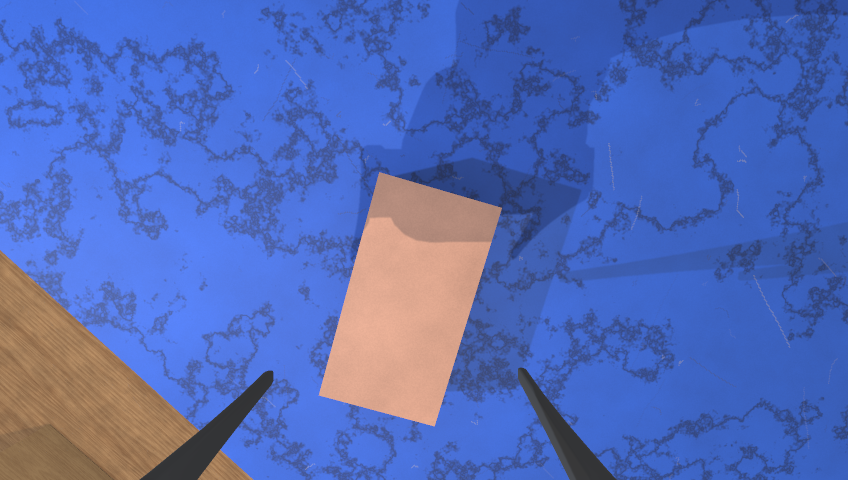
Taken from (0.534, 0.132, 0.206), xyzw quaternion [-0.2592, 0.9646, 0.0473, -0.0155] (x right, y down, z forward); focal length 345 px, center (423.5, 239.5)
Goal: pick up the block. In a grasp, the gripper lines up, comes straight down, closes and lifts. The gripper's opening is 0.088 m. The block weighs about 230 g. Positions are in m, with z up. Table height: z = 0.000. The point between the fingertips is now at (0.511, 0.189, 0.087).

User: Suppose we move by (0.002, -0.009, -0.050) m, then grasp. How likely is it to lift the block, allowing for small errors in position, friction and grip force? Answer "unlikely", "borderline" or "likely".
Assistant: unlikely
